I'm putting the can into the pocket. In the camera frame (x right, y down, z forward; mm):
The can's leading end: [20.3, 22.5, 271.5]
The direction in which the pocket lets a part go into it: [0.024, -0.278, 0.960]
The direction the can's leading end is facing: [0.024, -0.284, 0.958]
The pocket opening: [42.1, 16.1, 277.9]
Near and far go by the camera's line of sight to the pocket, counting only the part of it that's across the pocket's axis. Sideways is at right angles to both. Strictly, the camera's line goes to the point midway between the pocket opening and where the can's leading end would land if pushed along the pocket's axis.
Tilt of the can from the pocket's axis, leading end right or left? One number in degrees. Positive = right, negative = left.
0
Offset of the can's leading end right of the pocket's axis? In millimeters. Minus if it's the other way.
-22
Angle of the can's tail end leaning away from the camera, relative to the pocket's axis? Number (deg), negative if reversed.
0
